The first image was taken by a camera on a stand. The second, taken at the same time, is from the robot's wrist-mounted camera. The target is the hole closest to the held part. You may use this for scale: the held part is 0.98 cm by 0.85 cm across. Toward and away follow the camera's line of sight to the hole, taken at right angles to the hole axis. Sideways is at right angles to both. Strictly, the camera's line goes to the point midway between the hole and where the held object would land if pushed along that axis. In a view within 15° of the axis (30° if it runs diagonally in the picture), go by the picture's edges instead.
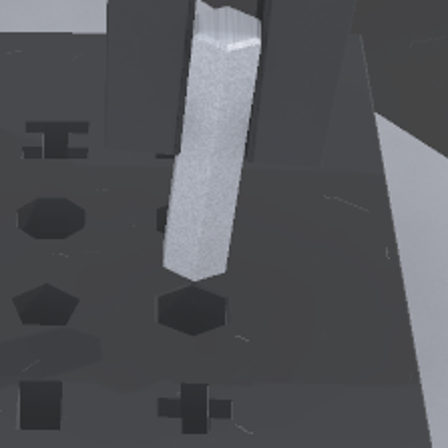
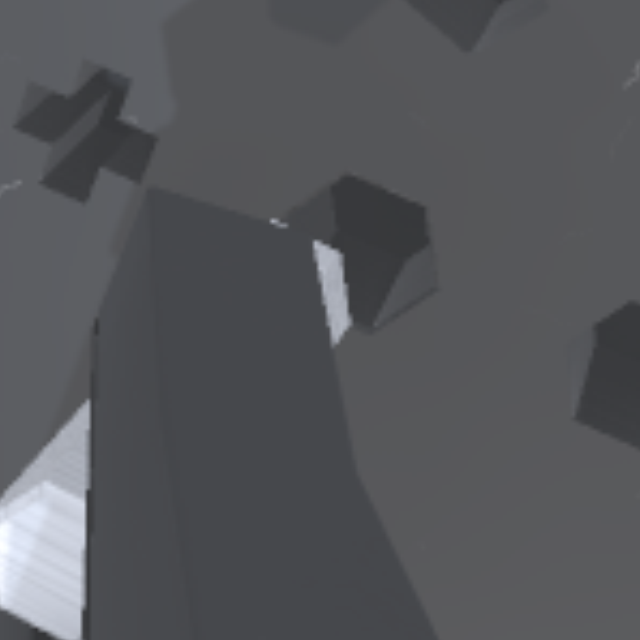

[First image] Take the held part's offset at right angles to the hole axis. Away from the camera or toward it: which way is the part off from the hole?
toward
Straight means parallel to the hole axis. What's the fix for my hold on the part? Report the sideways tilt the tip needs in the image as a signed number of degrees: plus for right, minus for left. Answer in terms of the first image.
5°
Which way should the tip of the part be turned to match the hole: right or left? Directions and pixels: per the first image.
Right
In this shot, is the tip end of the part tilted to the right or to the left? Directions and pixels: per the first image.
It's tilted to the left.
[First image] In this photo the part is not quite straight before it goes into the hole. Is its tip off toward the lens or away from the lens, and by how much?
Away from the lens, 4°
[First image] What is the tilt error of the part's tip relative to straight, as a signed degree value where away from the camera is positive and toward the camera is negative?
+4°
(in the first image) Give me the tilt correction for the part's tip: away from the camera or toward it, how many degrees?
Toward the camera, 4°
